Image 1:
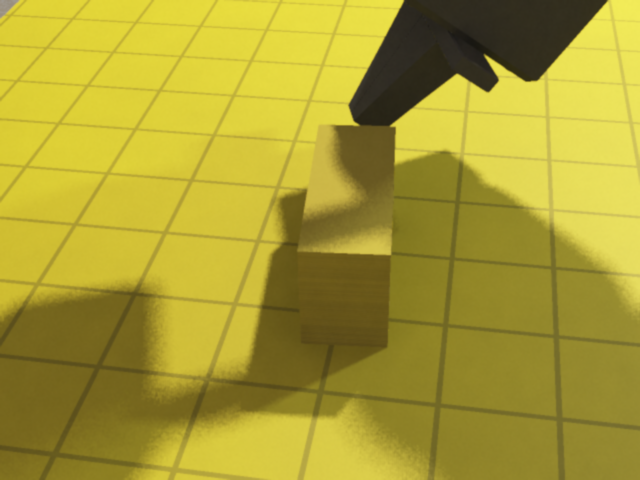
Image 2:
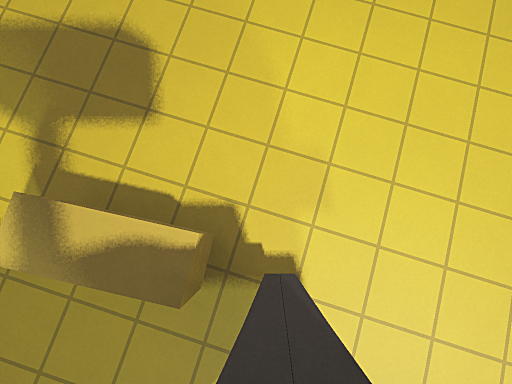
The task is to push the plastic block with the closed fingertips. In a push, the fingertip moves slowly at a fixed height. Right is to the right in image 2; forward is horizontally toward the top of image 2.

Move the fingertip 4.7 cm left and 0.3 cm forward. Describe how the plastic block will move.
It slides, and turns clockwise by about 15° (seen from above).

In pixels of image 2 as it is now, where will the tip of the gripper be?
[164, 276]

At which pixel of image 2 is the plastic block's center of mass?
[119, 246]

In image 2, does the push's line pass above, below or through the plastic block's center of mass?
Below it

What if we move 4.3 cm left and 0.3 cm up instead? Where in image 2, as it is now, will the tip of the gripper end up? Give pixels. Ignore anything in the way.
[173, 284]

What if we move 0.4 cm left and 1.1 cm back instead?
[270, 311]
